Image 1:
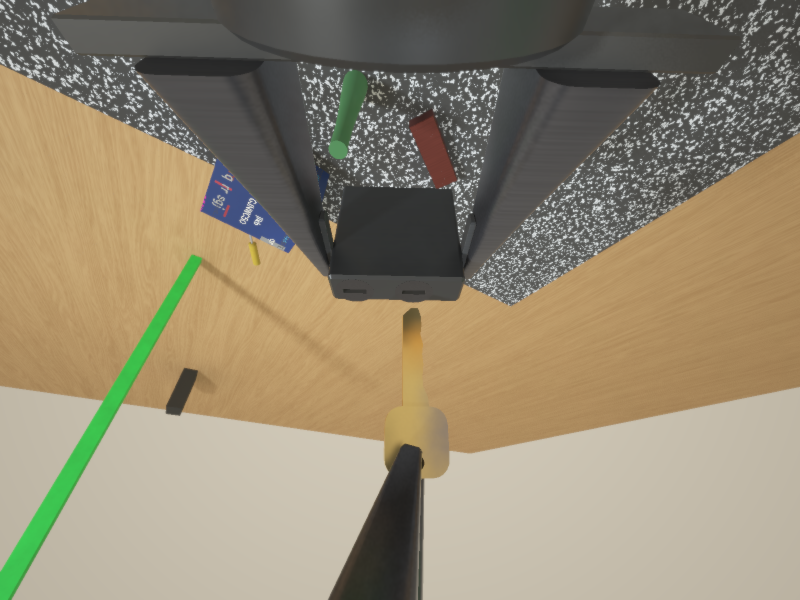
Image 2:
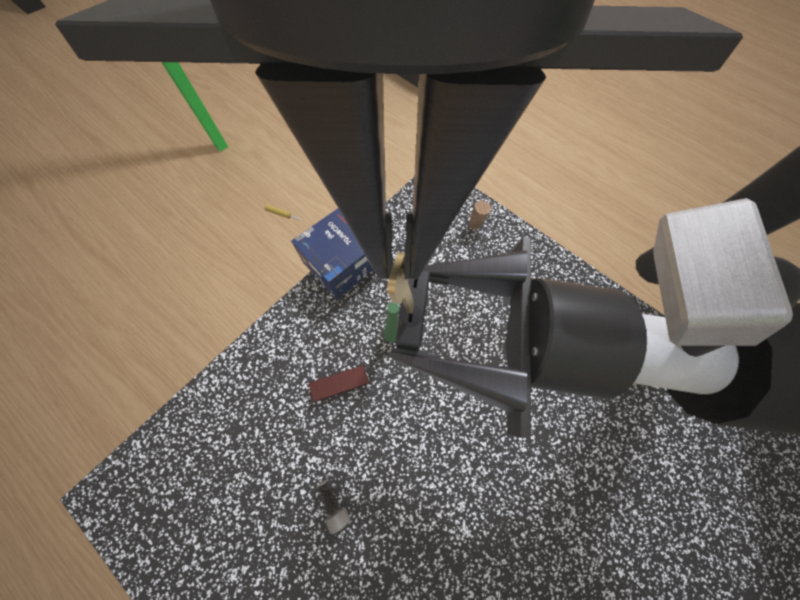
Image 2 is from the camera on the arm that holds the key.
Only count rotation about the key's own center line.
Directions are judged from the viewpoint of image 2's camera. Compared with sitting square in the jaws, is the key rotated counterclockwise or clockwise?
clockwise

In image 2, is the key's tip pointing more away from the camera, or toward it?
away

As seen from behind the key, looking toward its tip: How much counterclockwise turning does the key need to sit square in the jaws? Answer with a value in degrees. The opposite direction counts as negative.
+15

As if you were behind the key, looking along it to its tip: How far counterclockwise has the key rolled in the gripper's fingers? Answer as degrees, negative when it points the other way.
-15

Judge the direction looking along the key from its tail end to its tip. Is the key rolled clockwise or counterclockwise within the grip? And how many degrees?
15° clockwise

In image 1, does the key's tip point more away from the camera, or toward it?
away
